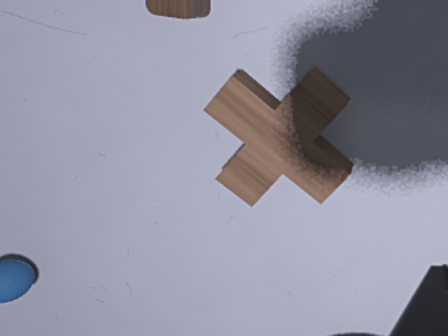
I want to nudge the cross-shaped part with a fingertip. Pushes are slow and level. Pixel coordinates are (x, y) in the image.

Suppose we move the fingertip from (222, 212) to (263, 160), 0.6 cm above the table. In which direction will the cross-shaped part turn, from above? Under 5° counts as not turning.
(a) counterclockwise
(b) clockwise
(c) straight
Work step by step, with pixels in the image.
In the image, it goes mostly up.
The center of mass is at (282, 138).
The push's line passes through the center of mass.
Pushing up, through the center of mass, slides it with almost no turn.
Answer: c
